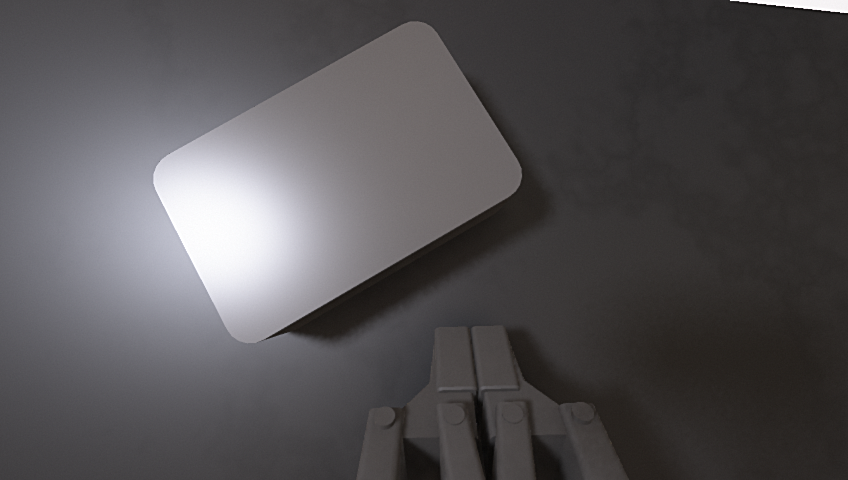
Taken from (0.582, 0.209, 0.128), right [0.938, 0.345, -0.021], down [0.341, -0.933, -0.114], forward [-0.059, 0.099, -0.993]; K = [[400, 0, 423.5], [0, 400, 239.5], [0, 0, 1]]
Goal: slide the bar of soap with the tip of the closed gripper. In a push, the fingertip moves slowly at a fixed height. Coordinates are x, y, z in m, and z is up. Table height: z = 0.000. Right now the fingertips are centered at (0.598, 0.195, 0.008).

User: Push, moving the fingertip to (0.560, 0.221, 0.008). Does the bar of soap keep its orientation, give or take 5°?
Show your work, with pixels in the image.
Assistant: The push goes from (469, 353) to (380, 226).
In the image, it goes mostly up.
The center of mass is at (346, 187). Projected to the push's height, it's at (349, 190).
The push's line passes through the center of mass.
Pushing up, through the center of mass, slides it with almost no turn.
Answer: Yes
